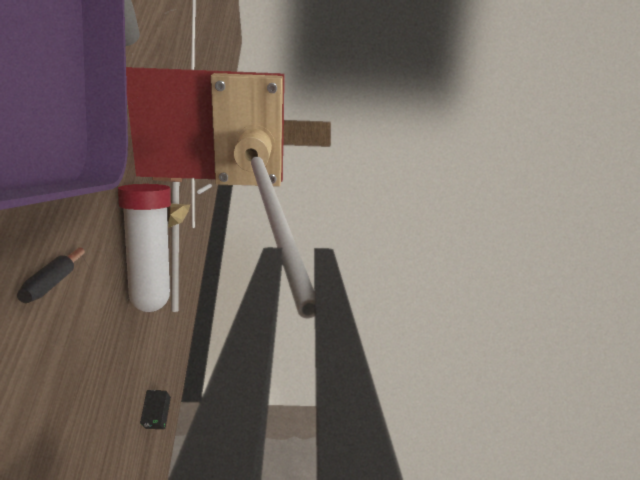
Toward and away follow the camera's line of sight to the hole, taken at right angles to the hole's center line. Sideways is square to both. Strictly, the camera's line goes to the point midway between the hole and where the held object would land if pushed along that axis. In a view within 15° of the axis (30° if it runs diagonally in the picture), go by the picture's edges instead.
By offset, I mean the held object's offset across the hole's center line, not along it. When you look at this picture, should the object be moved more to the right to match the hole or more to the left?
left

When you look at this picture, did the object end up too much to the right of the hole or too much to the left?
right

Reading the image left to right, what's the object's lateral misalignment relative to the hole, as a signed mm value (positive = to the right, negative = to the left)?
+4.3 mm

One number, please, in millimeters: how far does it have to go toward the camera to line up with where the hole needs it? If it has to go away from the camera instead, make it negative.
-10.1 mm

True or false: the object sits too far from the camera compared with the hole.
False

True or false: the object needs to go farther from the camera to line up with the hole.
True

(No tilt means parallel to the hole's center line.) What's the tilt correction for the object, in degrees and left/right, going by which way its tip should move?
11° right

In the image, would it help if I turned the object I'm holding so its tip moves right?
Yes
